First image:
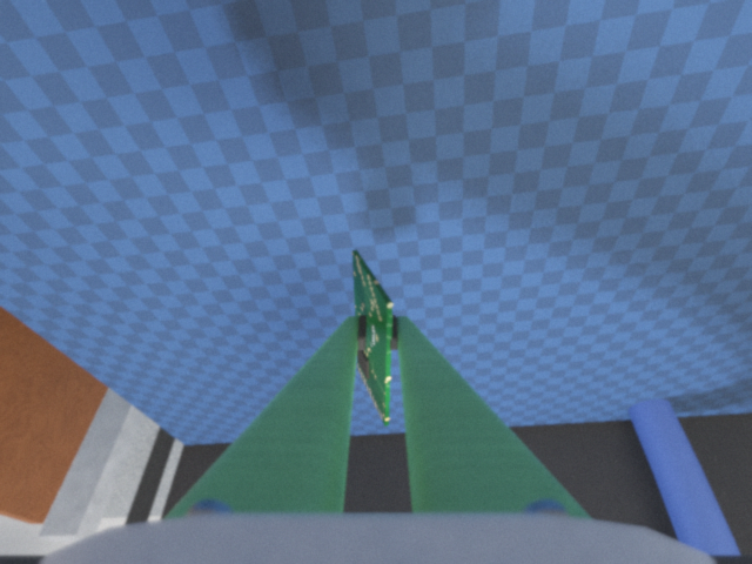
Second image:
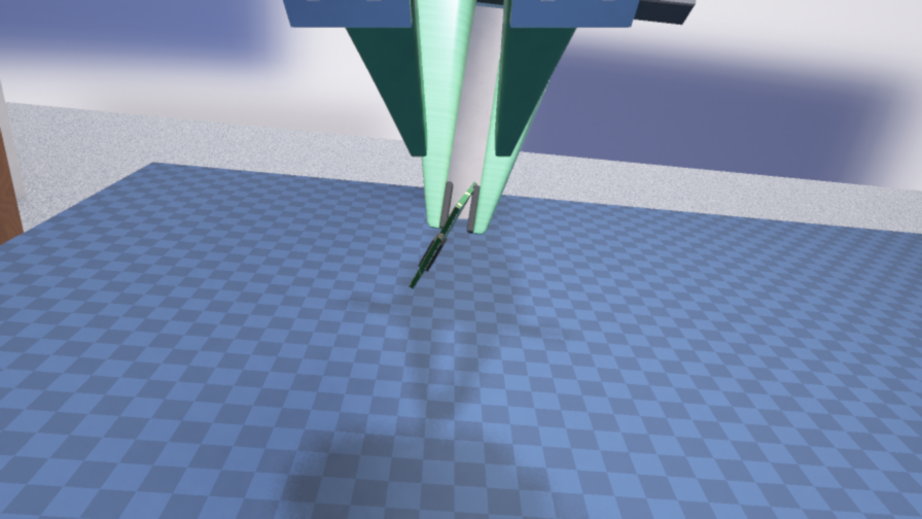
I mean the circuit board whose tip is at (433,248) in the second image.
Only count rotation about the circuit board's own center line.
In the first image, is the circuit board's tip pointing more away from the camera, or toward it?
away

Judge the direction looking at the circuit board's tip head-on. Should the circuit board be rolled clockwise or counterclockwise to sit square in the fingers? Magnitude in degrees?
23 degrees counterclockwise

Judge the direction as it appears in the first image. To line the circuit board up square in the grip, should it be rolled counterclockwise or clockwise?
clockwise

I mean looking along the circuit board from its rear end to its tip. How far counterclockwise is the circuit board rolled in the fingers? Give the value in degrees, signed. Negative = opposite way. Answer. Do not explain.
+23

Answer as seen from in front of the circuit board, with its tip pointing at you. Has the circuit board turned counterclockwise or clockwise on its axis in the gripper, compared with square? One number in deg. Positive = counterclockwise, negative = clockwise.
-23
